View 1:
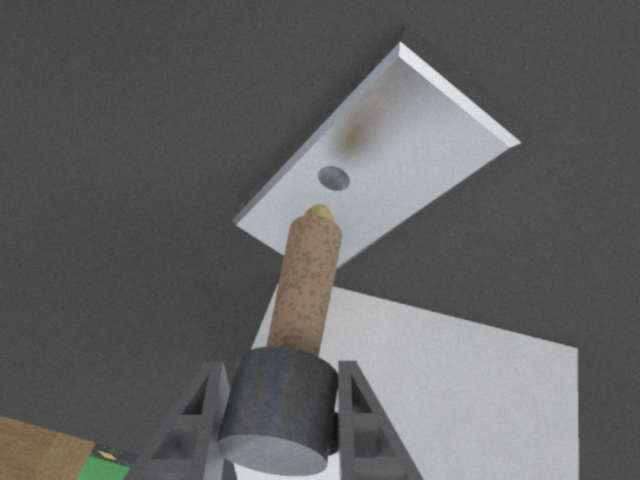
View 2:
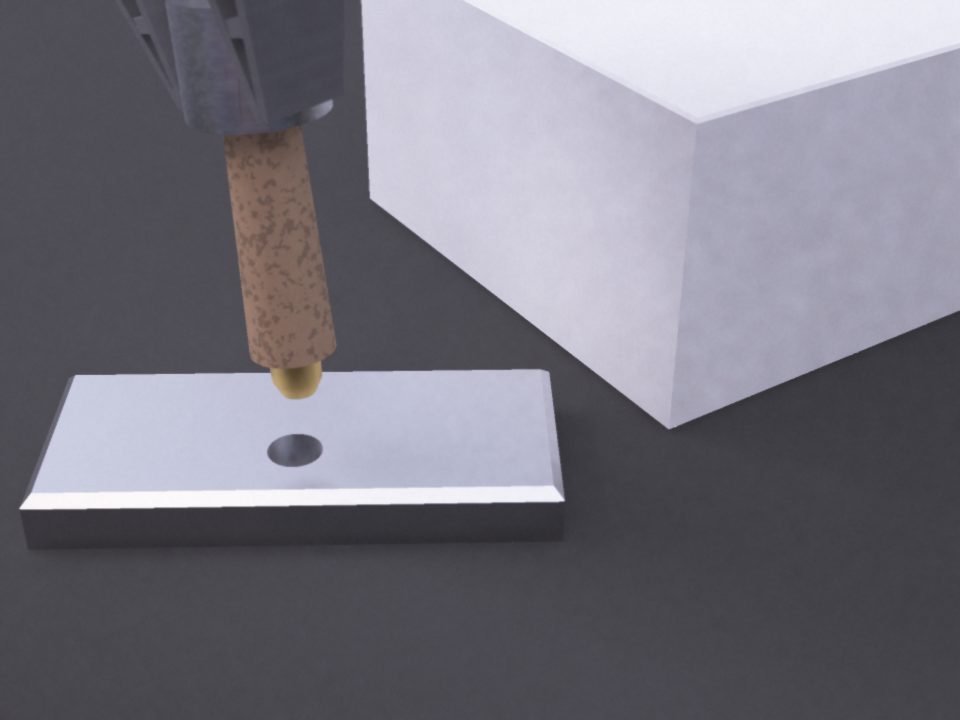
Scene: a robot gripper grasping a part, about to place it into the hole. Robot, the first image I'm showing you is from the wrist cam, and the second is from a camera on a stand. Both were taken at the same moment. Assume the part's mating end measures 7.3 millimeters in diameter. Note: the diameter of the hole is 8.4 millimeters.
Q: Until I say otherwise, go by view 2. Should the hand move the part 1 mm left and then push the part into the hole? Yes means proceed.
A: No. Tilt the part's rear end 3.2° right and 6.9° towards the camera, pivoting on its tip. Then make that move, and slide it straight in.
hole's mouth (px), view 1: x=333, y=178
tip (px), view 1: x=320, y=211
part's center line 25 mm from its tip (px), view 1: x=303, y=297
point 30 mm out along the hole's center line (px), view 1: x=297, y=271
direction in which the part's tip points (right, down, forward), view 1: [0.14, -0.76, 0.63]
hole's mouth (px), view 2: x=295, y=450
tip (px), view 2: x=299, y=391
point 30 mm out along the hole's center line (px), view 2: x=280, y=276
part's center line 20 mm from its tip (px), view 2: x=281, y=265
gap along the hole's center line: 10 mm
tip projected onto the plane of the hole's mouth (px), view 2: x=303, y=449
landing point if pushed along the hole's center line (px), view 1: x=331, y=181

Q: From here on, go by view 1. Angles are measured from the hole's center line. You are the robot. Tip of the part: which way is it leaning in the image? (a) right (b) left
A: b

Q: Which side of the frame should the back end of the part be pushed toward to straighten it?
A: Left
